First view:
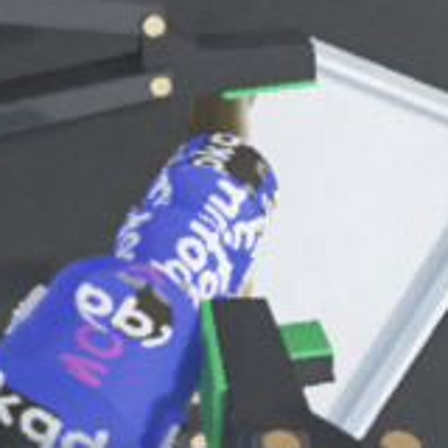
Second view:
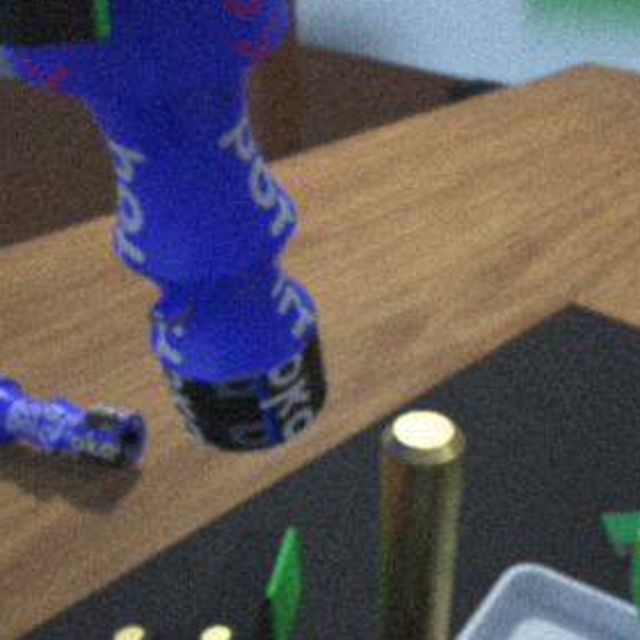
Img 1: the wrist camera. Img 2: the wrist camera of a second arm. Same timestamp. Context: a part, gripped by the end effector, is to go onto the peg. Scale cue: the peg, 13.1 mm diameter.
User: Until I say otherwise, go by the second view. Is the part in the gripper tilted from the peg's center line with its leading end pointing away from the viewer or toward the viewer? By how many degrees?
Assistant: 16 degrees away
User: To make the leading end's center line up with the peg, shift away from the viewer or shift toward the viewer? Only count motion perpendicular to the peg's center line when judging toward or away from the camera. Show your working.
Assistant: The second view: leading end at (253,394), peg at (424,429)
The first view: leading end at (222,186), peg at (223,290)
Let g be the gap along the axis, d the offset away from the second view's camera, and s the offset to the right in the second view
s ≈ -26.7 mm
In the second view it looks 4.1 mm out along the axis: 0.81 g + 0.58 d + 0.07 s = 4.1
In the first view it looks 0.4 mm across the axis (right is positive): 0.98 d + 0.19 s = 0.4
Solving: g = 3.4 mm, d = 5.6 mm
Final answer: Toward
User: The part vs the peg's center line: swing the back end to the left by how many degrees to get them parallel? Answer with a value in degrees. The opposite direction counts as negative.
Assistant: -5
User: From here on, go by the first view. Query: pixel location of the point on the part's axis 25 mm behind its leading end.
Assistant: (186,241)
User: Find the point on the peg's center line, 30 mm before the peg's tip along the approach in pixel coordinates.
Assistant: (224,374)
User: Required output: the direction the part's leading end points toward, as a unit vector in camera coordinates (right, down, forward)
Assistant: [0.39, -0.36, 0.85]
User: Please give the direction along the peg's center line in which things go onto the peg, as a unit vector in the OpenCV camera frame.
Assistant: [0.12, -0.41, 0.90]
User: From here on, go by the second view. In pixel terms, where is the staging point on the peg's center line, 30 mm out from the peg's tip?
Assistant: (433,254)
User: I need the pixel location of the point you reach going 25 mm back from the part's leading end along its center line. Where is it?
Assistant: (219,274)
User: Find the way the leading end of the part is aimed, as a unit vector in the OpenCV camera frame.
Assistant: [0.00, 0.65, 0.76]
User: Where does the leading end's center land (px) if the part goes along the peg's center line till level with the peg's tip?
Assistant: (255,412)
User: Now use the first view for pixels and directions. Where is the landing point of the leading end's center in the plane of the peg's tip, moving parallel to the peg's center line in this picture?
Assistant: (222,178)
